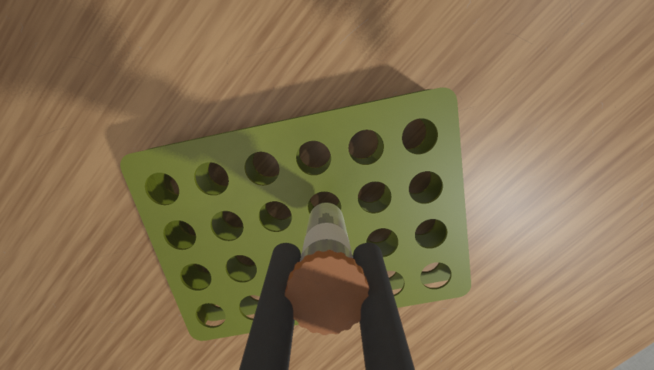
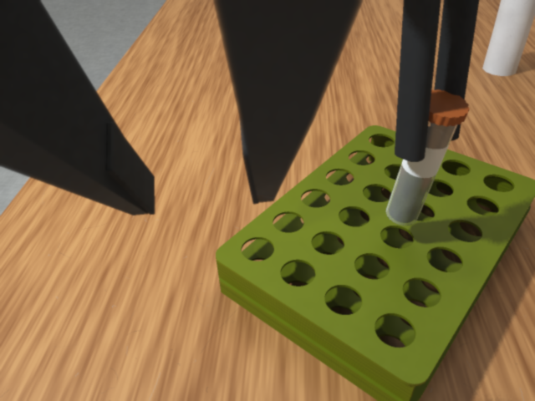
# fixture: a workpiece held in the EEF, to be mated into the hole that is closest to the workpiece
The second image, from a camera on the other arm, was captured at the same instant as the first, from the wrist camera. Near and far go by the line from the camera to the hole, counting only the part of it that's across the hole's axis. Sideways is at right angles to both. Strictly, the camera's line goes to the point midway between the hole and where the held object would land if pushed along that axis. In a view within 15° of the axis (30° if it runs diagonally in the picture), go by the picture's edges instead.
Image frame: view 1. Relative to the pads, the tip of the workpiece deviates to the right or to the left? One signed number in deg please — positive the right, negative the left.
0
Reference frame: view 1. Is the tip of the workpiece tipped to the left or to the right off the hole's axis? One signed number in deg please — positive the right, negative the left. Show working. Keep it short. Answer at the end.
Tip at (326, 219)
50 mm back along its center line: (326, 252)
If it were straight, that would be at (325, 266)
The difference has a component of 0.5 px to the right
At about 2.42 px/mm, that's 0.5 / 2.42 = 0.2 mm
Its tail end leans asin(0.2 / 50) = 0° that way
Answer: 0
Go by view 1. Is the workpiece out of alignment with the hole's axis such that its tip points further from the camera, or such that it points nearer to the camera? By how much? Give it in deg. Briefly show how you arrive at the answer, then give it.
If it were straight, the workpiece would be seen about 23° from end-on
It's seen about 16° from end-on
Its tail end leans 23 - 16 = 7° nearer to the camera, so its tip points further from the camera
Answer: Further, 7°
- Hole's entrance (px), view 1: (324, 207)
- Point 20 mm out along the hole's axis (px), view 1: (324, 219)
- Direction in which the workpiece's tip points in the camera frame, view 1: [-0.01, -0.16, 0.99]
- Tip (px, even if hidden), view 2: (401, 214)
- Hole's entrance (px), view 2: (397, 236)
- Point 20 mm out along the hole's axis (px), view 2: (401, 214)
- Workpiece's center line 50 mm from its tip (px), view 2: (424, 154)
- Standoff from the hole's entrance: 20.6 mm
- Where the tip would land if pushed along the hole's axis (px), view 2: (396, 237)
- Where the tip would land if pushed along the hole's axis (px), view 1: (326, 206)
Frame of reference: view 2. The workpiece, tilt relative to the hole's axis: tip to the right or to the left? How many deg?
Left, 6°
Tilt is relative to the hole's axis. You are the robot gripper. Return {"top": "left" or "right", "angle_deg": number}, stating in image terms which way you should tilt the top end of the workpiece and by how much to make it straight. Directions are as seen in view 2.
{"top": "left", "angle_deg": 6}
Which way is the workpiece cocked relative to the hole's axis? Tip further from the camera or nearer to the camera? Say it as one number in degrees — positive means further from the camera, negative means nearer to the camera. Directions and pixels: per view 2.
4
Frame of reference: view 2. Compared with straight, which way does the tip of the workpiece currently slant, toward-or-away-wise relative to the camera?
Away from the camera
